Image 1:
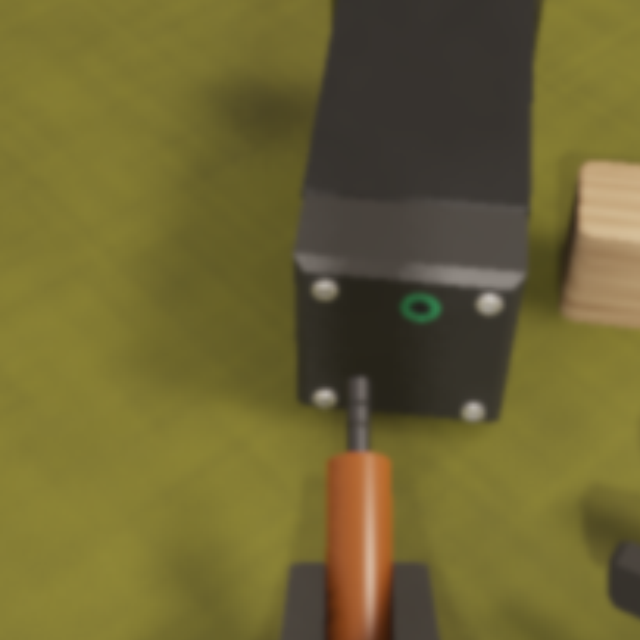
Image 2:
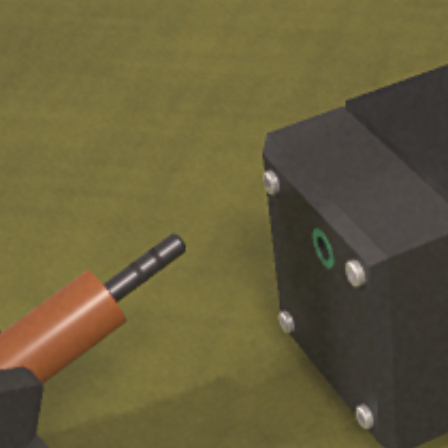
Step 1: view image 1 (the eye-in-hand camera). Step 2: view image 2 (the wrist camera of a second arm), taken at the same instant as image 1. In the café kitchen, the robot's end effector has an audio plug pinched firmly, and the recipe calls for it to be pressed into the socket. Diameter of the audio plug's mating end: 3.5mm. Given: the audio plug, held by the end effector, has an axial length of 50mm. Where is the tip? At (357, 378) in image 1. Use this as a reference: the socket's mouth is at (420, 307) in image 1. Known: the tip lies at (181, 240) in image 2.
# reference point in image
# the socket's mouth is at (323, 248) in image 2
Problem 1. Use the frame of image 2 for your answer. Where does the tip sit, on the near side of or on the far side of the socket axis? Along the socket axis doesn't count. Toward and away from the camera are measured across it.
far side
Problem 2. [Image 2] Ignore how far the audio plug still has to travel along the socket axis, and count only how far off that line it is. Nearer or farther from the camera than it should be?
farther
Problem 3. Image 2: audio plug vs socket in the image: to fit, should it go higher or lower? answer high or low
low
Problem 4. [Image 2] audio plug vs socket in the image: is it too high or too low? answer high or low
high
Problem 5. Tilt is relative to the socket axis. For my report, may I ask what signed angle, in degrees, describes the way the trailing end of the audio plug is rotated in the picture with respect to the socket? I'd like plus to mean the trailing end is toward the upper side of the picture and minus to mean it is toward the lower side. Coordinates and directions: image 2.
-16°
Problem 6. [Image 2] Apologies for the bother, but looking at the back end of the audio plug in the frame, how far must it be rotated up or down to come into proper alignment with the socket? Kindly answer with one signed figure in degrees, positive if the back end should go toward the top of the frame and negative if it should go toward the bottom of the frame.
+16°
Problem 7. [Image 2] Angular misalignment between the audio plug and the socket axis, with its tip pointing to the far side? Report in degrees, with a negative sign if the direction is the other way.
-5
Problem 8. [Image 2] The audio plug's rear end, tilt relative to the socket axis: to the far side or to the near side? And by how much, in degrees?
5 degrees to the far side
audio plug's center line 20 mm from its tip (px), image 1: (358, 501)
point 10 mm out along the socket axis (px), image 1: (416, 353)
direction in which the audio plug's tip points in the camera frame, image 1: [0.00, -0.91, 0.40]
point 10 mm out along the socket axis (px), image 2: (265, 271)
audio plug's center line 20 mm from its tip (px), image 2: (75, 319)
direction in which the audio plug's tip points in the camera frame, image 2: [0.78, -0.60, 0.19]
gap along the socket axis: 19.6 mm
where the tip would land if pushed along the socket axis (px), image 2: (294, 198)
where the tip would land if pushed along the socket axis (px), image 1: (369, 286)
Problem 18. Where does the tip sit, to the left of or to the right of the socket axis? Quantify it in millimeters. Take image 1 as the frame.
8.8 mm left
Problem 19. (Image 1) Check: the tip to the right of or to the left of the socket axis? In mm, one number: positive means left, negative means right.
8.8
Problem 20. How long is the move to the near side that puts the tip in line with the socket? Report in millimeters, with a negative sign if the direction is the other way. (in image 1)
-4.0
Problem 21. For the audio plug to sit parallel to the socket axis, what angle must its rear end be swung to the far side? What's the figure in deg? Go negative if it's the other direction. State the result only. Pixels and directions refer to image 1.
-15
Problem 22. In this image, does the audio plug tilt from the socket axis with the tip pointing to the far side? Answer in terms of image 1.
no
